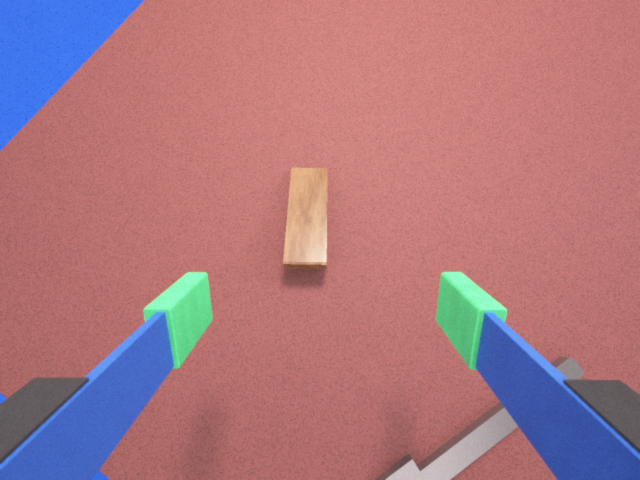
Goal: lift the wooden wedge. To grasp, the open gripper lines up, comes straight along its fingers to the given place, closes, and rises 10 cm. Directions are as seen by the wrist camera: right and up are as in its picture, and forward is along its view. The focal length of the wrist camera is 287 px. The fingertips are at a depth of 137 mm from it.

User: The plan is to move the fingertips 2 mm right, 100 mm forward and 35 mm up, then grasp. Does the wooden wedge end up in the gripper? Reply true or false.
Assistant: true

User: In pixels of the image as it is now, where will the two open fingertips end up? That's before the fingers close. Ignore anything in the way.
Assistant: [258, 230] and [389, 230]
